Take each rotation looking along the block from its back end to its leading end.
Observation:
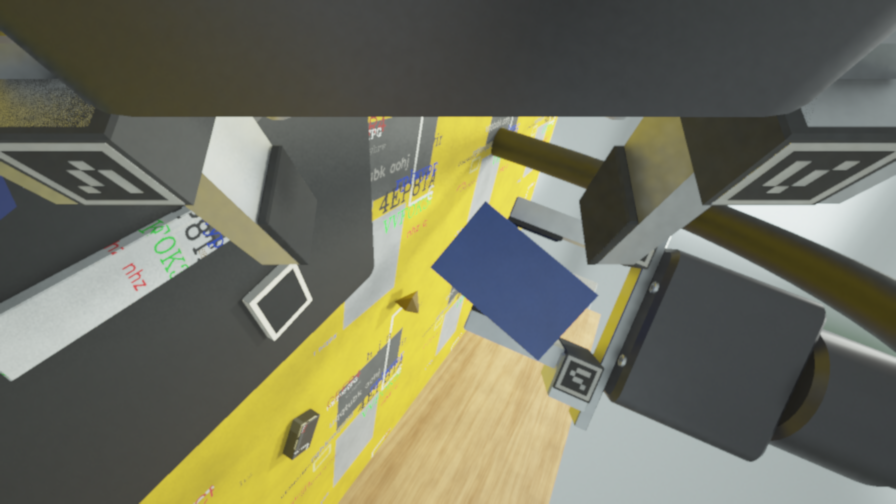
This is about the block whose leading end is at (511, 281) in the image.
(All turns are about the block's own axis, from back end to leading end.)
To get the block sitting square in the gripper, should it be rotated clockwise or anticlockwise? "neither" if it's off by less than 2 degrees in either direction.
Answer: clockwise
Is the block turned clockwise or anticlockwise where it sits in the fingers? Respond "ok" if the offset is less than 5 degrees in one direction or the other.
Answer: anticlockwise
